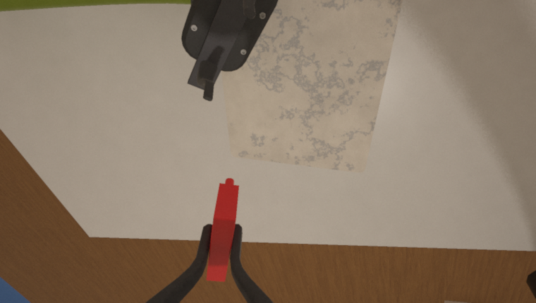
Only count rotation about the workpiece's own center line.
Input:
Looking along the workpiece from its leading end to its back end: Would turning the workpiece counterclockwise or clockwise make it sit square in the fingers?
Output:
Clockwise
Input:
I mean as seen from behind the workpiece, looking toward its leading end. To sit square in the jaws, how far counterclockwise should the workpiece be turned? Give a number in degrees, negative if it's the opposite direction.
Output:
11
